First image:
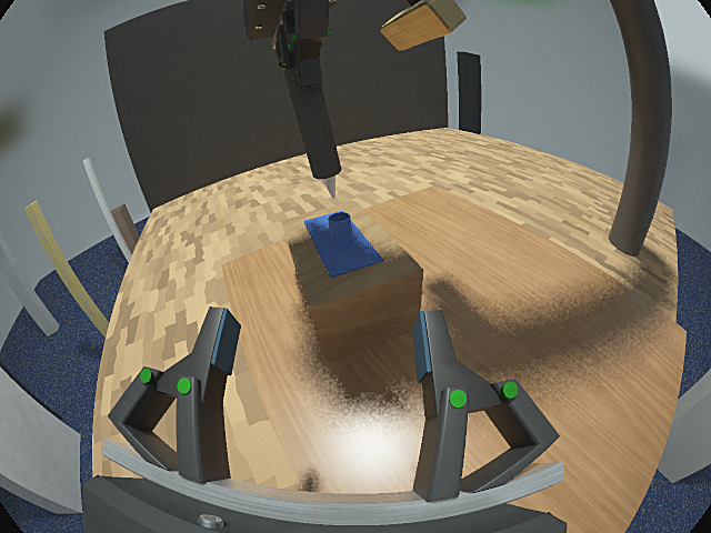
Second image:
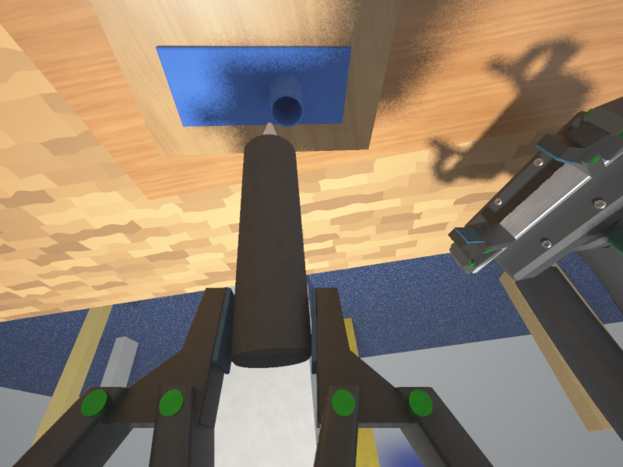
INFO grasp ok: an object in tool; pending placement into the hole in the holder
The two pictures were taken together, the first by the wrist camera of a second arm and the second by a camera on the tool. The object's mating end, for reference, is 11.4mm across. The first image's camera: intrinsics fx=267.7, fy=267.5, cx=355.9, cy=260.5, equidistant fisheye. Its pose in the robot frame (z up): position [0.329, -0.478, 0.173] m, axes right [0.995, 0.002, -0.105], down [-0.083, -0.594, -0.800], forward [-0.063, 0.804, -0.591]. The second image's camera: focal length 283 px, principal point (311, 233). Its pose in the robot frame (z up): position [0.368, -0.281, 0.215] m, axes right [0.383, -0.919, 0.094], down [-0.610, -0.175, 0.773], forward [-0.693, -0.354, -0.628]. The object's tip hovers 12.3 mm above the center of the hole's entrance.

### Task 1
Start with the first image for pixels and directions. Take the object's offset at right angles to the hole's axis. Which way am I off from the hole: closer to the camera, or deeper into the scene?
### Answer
Deeper into the scene.

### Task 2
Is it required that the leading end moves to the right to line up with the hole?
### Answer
Yes

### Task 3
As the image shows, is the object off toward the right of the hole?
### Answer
No

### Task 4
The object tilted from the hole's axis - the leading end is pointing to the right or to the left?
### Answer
Right

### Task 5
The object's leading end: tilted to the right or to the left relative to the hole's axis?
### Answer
Right

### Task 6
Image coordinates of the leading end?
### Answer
(333, 197)

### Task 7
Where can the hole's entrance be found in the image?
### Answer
(339, 217)

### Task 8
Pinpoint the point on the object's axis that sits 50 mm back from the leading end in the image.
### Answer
(316, 131)

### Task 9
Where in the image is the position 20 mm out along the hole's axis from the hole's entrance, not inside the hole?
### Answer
(335, 191)

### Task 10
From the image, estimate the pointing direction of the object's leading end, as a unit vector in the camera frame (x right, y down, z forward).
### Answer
[0.20, 0.77, 0.61]

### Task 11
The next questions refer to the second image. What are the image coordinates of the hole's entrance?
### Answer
(286, 111)

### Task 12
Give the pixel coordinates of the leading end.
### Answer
(269, 124)

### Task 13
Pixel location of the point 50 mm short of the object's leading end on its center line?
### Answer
(270, 216)

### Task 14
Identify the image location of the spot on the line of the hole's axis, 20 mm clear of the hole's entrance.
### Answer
(288, 135)

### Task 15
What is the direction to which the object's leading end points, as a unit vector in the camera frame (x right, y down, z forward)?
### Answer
[-0.09, -0.83, 0.55]

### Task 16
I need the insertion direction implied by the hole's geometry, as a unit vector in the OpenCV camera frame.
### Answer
[-0.09, -0.77, 0.63]

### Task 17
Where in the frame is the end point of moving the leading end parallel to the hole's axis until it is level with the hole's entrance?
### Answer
(269, 110)

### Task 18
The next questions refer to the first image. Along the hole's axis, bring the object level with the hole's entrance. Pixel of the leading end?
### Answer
(336, 212)
